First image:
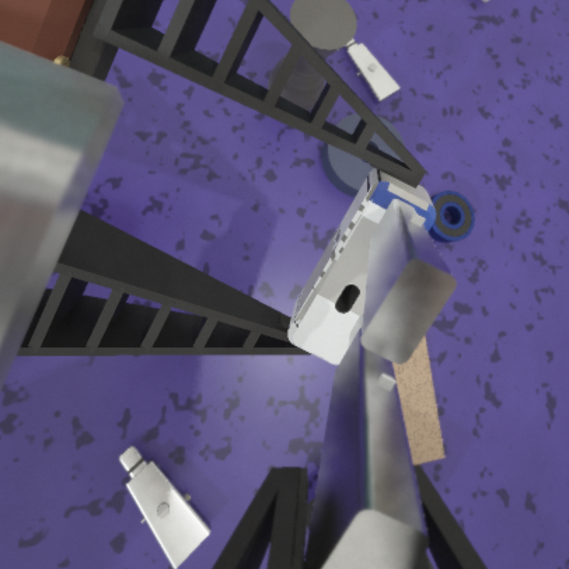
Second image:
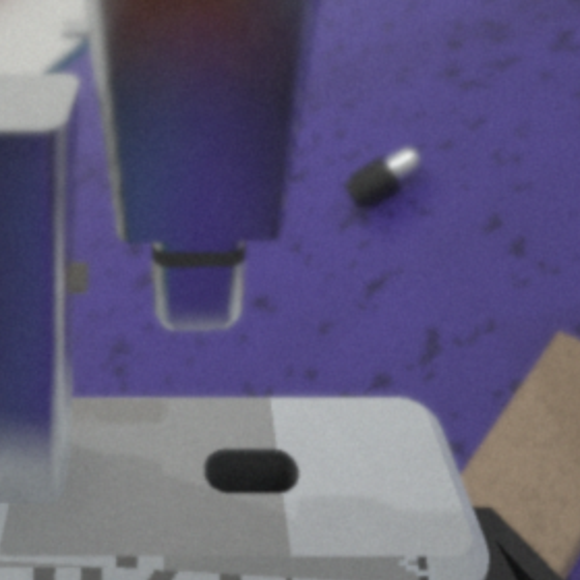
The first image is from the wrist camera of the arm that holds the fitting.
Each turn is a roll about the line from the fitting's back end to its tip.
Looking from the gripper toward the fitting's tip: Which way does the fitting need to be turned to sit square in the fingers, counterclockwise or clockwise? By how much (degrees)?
28° counterclockwise
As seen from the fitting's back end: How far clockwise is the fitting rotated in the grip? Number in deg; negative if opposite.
28
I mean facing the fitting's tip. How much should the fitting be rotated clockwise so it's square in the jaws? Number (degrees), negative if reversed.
28
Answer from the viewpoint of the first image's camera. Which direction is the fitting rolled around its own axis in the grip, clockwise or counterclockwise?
clockwise
